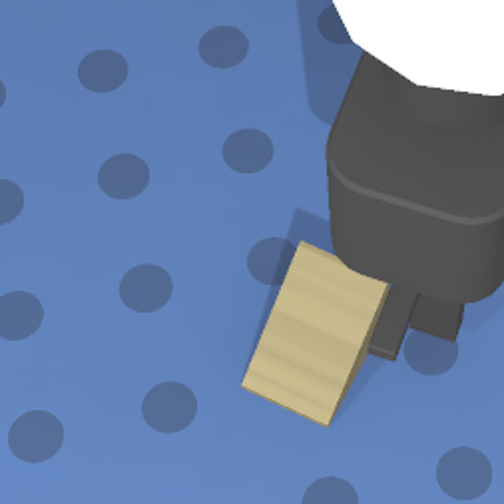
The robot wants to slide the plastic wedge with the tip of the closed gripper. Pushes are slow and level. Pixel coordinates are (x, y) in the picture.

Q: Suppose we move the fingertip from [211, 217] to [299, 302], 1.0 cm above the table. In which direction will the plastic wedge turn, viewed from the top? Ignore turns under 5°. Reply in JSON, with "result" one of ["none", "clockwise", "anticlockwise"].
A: {"result": "none"}
